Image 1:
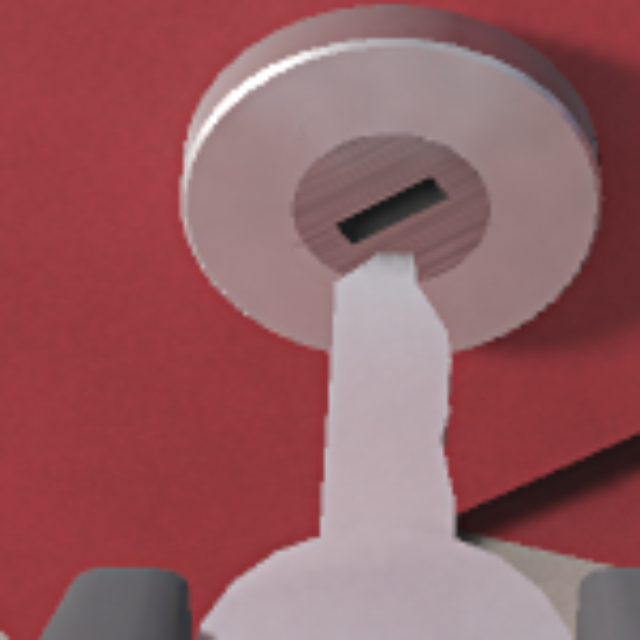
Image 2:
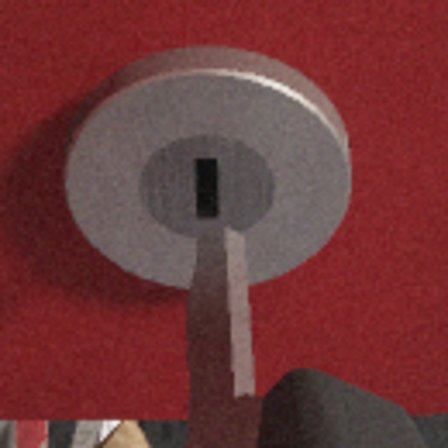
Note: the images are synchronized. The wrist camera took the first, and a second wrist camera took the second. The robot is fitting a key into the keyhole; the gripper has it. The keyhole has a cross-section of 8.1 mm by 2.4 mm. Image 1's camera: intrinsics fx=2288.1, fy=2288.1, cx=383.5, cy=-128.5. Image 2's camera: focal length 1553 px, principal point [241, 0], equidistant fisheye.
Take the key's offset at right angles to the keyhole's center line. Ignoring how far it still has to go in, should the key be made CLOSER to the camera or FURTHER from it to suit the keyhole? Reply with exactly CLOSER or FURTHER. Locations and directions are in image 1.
FURTHER
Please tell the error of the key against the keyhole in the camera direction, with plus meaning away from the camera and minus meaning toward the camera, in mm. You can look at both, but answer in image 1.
-1 mm
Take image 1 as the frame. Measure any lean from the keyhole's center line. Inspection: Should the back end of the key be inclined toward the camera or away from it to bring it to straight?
The back end should be inclined 2° away from the camera.
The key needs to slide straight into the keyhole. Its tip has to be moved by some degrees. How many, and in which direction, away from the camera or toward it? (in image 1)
2 degrees, toward the camera.
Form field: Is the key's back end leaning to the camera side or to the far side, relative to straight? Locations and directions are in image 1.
The back end leans 2° to the camera side.
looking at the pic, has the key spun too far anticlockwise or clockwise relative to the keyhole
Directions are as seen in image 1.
clockwise
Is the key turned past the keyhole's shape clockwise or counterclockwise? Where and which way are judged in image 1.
clockwise
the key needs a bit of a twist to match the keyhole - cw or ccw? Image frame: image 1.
ccw
